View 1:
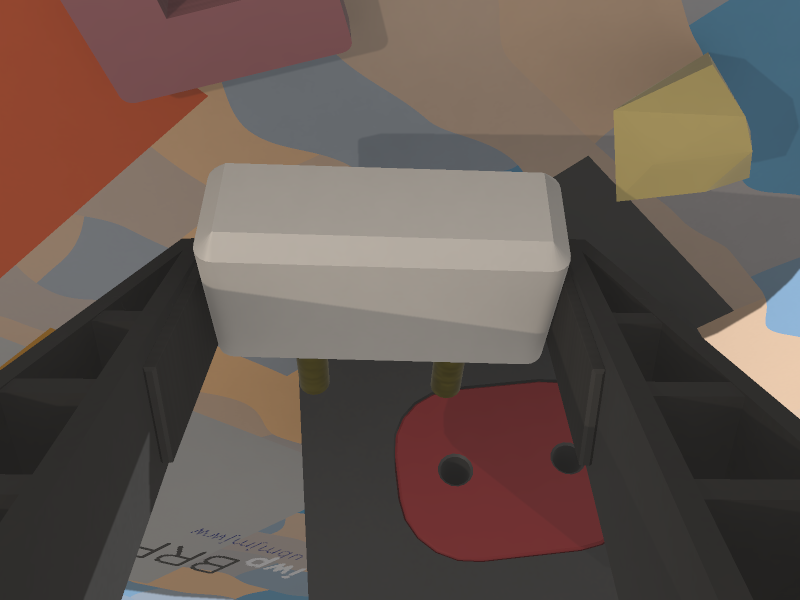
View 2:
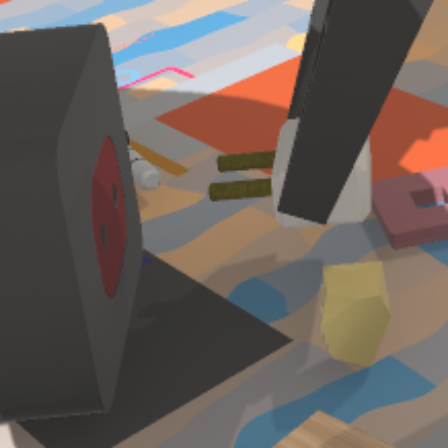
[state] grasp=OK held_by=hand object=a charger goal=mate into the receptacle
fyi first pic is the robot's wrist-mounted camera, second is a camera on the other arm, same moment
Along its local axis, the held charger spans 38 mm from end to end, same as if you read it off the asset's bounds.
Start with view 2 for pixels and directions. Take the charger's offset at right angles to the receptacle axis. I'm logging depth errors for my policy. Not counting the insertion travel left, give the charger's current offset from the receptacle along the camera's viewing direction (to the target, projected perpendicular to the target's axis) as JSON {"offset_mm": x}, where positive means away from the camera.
{"offset_mm": 20.7}
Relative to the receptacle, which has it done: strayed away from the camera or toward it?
away
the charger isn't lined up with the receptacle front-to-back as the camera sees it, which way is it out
back, away from the camera
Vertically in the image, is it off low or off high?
High
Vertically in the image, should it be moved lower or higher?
Lower
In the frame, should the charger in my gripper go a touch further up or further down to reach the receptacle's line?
down
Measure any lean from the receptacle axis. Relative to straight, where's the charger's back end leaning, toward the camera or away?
It's leaning toward the camera.
